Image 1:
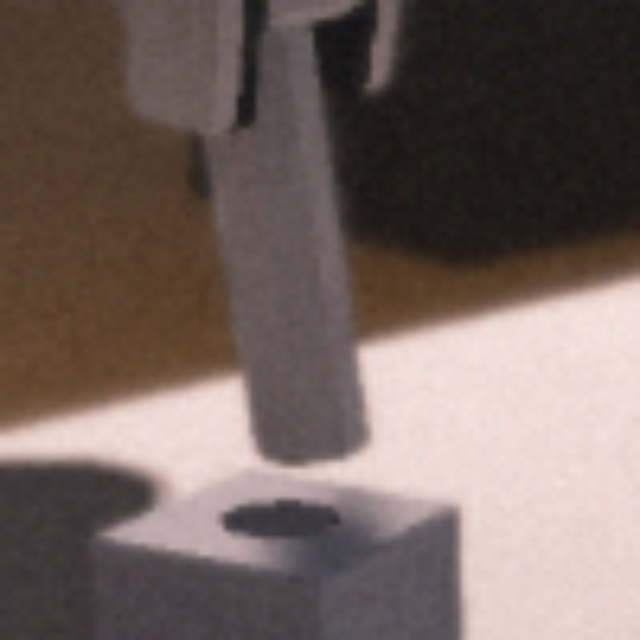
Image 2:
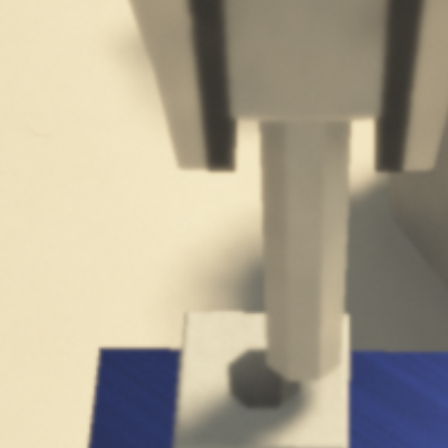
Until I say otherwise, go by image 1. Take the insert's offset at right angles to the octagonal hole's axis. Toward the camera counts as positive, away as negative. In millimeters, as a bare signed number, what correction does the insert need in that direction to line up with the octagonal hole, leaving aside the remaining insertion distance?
3.4
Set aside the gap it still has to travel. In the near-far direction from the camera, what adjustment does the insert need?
Move it nearer the camera.
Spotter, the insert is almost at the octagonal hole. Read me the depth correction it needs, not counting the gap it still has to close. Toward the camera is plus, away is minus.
+3.4 mm
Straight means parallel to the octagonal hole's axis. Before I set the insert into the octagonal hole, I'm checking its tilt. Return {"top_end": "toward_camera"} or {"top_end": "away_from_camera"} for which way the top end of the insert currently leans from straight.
{"top_end": "away_from_camera"}
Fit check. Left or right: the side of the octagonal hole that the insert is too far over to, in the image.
Right
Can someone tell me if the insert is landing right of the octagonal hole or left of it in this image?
It's landing right of it.
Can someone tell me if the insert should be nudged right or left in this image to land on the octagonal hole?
It should be nudged left.
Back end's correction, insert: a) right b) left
a
